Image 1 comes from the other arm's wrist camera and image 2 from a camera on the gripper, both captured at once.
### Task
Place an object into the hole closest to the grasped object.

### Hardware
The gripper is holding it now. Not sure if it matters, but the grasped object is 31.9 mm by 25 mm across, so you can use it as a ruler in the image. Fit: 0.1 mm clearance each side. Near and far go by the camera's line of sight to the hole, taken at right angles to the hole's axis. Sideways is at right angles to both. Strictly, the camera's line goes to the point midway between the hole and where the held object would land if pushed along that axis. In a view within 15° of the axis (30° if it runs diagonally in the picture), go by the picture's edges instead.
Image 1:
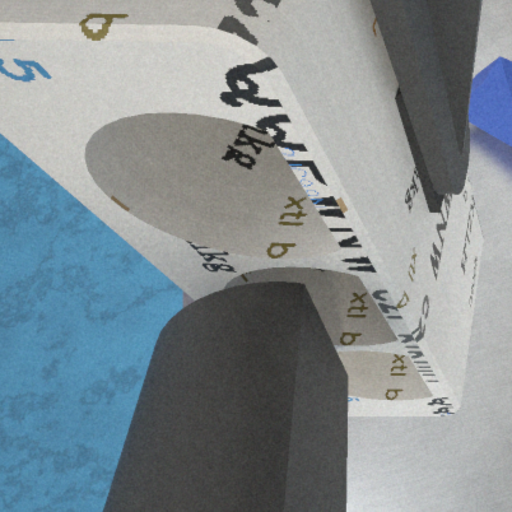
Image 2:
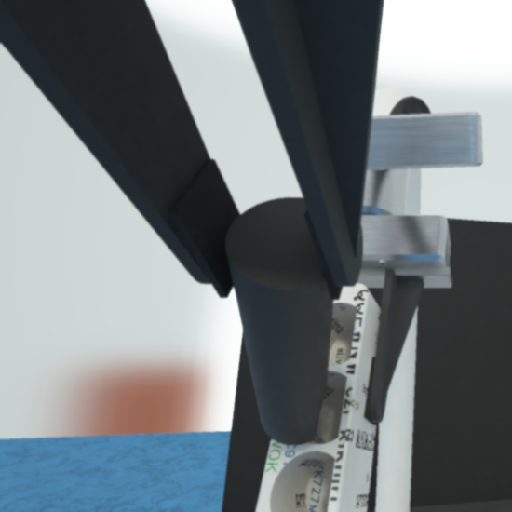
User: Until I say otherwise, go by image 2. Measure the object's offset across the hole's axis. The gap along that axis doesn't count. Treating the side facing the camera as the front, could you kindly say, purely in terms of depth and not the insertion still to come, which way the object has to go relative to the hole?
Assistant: Toward the front
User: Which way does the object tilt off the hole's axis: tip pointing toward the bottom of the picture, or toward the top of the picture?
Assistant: down
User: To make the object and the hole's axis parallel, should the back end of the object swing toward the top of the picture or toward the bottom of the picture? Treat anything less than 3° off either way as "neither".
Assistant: down
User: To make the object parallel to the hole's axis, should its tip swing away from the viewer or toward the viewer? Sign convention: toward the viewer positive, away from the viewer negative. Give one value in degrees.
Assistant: +12
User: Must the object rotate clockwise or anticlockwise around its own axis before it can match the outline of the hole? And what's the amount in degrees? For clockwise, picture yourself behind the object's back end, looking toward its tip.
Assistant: 0°
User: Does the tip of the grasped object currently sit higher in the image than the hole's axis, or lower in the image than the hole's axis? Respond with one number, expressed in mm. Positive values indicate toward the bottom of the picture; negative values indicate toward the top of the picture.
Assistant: +4.3
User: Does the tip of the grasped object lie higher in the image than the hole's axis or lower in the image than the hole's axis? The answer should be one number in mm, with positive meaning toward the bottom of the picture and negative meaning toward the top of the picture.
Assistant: +4.3
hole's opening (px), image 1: [326, 311]
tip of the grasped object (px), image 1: [270, 348]
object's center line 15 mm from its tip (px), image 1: [259, 431]
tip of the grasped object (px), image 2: [300, 408]
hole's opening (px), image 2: [323, 406]
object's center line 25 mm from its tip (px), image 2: [299, 384]
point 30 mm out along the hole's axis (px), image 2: [297, 394]
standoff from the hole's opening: 5.9 mm
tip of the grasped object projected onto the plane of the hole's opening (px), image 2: [304, 409]
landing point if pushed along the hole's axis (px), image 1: [282, 315]
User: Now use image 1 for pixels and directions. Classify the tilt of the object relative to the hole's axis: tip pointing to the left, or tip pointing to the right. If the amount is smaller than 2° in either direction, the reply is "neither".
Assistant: left
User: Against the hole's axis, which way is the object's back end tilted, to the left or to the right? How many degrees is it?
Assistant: right, 10°
